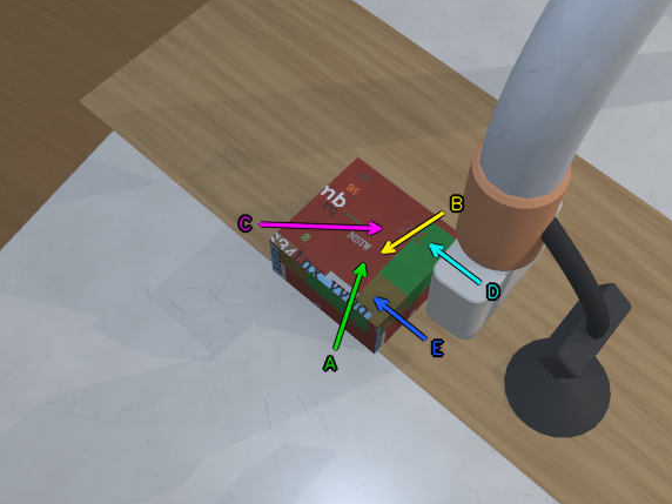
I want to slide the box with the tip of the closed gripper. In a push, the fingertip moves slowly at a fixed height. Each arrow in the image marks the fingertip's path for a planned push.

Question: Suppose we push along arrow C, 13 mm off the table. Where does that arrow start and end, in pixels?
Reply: From (261, 224) to (379, 228)

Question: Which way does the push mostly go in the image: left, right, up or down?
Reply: right

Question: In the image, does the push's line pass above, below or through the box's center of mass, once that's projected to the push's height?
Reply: Above it

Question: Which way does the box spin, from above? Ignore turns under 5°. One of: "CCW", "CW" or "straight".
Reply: CW
